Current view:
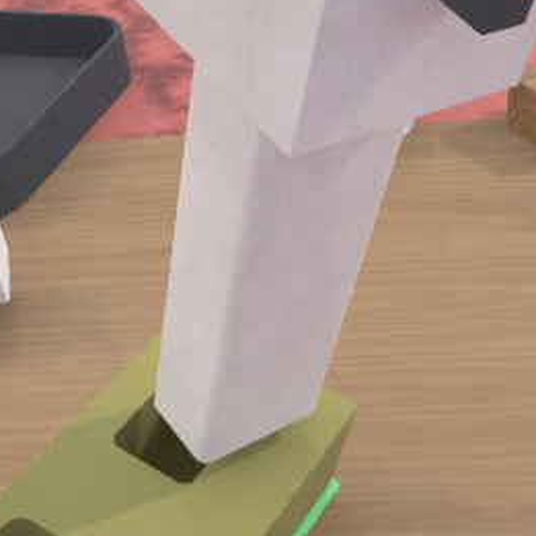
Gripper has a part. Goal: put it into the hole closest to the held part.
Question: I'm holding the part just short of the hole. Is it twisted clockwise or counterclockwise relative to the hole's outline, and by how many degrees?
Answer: Clockwise, 23 degrees.
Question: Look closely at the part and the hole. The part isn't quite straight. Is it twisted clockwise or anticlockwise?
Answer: clockwise
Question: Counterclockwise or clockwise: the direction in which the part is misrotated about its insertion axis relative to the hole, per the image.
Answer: clockwise
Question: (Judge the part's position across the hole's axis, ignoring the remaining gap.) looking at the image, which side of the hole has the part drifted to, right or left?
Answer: right
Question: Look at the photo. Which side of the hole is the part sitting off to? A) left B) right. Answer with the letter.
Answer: B
